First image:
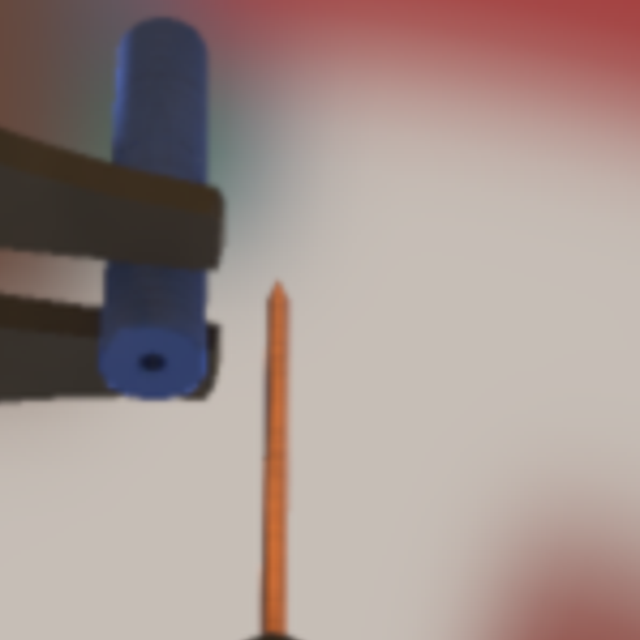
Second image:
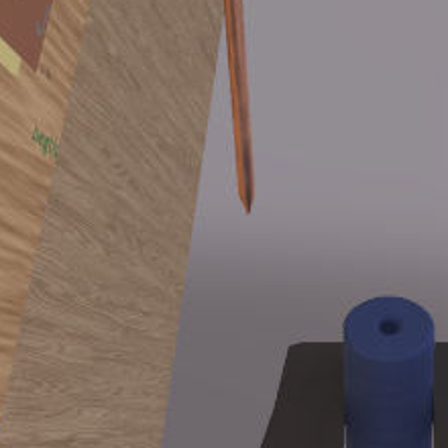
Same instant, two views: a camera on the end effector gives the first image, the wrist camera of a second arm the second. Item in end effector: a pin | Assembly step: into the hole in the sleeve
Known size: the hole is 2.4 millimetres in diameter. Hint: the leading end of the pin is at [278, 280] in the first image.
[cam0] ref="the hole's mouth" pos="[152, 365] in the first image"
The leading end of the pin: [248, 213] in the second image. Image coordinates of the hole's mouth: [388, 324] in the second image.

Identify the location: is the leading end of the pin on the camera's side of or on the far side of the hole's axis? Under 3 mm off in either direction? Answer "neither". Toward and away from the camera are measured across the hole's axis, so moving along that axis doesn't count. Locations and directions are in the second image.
Far side
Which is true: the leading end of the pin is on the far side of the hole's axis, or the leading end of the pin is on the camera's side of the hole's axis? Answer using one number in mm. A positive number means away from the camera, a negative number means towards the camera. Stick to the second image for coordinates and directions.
12
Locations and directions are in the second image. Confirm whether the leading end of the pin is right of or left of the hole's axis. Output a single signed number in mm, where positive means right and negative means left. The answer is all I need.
-15
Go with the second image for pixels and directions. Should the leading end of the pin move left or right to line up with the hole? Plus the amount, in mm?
15 mm right
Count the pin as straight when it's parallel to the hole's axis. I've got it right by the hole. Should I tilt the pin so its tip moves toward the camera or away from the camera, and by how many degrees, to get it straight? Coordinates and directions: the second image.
Tip toward the camera, 2°
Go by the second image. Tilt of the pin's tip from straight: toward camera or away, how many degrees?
Away, 2°
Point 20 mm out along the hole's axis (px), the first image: [147, 525]
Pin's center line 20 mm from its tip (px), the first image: [276, 450]
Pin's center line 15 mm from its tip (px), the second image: [240, 102]
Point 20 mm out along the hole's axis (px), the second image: [388, 167]
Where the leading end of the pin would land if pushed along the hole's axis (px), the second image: [251, 262]
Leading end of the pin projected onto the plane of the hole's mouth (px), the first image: [276, 229]
